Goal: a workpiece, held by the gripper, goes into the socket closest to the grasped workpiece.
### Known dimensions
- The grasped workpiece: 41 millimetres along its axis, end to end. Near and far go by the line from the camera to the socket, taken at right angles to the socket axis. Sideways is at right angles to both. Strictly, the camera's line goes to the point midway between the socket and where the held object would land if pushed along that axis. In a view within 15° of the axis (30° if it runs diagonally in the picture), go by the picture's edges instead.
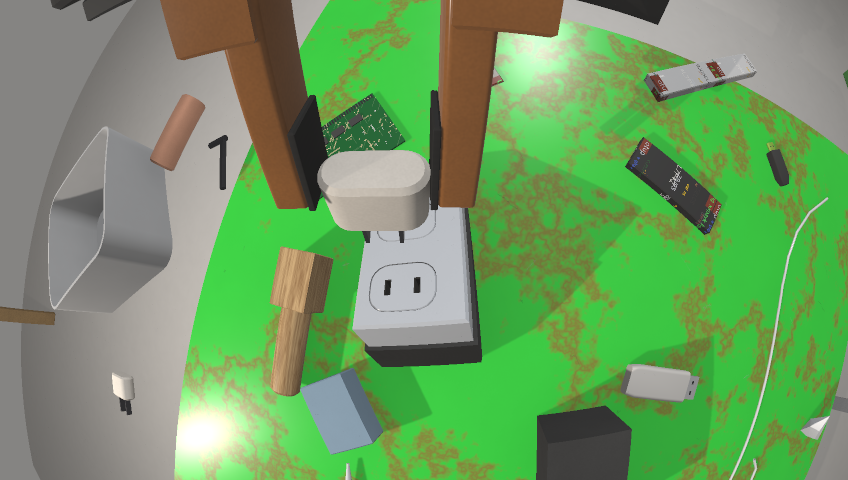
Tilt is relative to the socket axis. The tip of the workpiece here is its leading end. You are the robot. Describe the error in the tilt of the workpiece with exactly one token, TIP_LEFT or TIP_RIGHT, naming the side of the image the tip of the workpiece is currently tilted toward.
TIP_LEFT
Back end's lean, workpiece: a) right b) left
a
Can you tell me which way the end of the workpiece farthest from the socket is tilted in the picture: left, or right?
Right
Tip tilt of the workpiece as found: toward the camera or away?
As found, the tip is tilted 16° away from the camera.
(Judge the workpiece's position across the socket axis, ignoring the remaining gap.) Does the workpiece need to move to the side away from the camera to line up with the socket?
No
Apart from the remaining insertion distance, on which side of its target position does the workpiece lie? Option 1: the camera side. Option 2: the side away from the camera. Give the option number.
2
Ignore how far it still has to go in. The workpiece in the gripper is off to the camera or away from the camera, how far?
Away from the camera, 7.1 mm.
